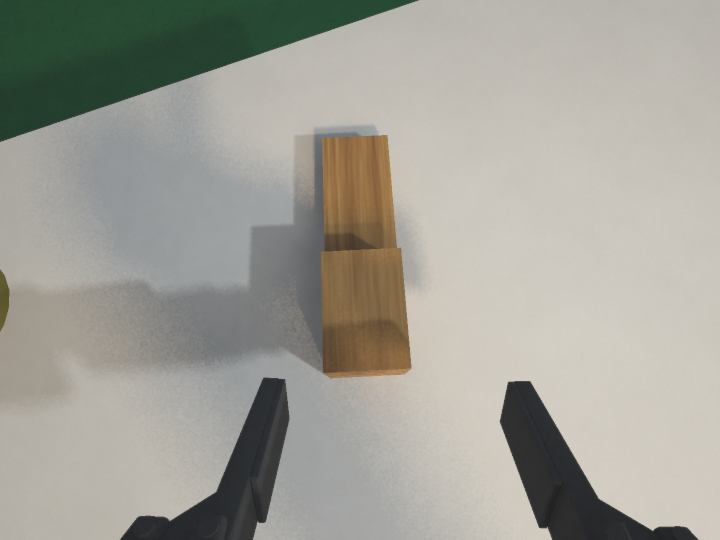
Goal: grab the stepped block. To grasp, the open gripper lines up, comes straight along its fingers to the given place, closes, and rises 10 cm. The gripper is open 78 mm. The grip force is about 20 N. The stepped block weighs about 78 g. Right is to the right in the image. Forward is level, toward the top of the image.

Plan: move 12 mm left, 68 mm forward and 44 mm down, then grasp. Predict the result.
It's held firmly, and lifts cleanly.

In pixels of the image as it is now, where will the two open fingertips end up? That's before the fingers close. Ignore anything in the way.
[287, 263] and [437, 264]

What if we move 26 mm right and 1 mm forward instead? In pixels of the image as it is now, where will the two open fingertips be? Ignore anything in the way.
[358, 396] and [575, 399]

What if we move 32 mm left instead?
[201, 398] and [415, 401]
